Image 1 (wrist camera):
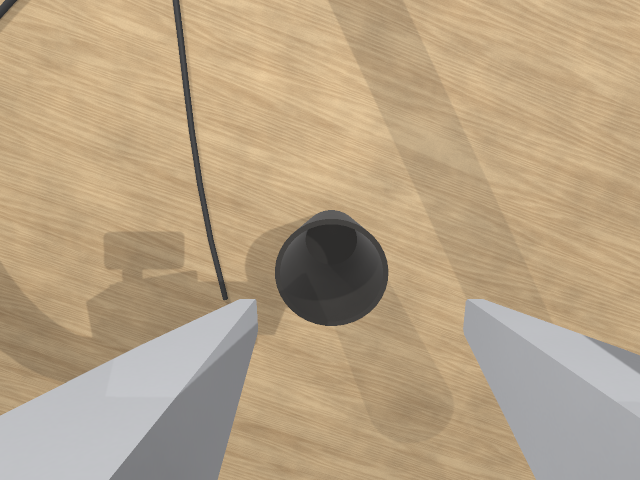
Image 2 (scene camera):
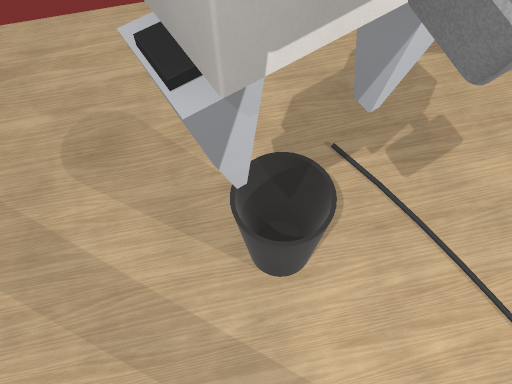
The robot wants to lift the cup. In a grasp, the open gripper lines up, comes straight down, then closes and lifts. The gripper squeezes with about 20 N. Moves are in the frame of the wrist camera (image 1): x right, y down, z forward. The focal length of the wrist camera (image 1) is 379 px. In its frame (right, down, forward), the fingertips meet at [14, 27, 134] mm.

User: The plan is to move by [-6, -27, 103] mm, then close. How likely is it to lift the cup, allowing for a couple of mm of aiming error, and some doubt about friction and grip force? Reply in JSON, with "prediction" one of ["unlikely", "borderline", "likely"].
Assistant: {"prediction": "unlikely"}
